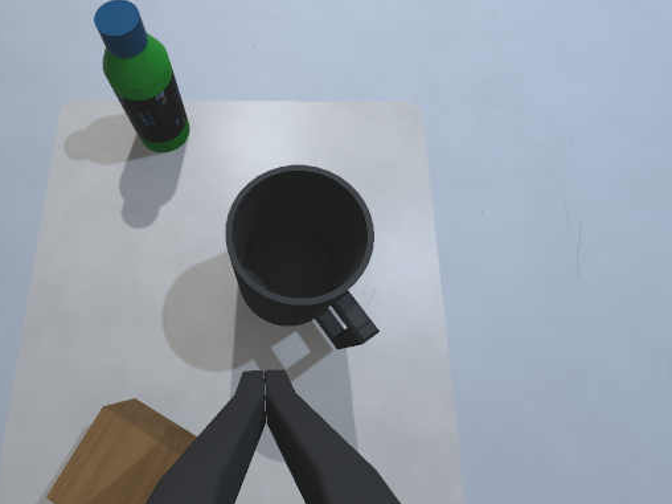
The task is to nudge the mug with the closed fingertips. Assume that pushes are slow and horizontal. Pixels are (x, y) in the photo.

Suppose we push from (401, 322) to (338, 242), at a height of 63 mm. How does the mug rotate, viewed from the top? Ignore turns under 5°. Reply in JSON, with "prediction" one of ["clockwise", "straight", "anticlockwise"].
{"prediction": "anticlockwise"}
